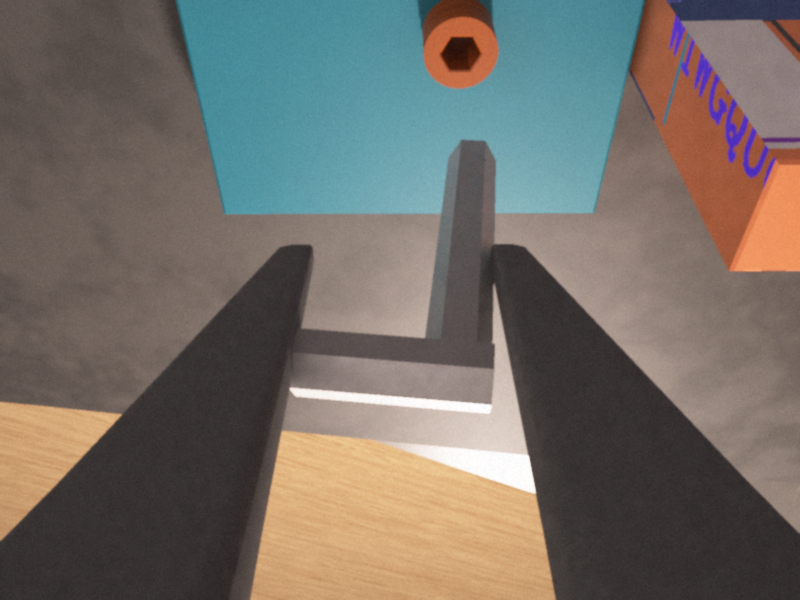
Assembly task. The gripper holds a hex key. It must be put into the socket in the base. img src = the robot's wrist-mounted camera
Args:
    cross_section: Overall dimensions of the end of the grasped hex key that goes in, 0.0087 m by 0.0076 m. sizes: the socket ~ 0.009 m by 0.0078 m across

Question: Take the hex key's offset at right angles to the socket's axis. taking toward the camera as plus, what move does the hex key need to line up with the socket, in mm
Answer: +2.3 mm
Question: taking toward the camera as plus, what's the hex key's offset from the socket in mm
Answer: -2.3 mm
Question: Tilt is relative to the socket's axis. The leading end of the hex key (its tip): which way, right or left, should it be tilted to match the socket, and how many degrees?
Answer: Left, 5.4°
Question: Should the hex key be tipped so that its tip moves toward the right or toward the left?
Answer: Its tip should move toward the left.
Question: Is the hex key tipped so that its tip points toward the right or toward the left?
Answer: Its tip points toward the right.
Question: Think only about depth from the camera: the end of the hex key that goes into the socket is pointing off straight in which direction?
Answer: Away from the camera
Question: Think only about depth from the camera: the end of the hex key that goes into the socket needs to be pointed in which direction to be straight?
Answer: Toward the camera
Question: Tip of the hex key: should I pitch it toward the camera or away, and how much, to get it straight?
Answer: Toward, 6.5°
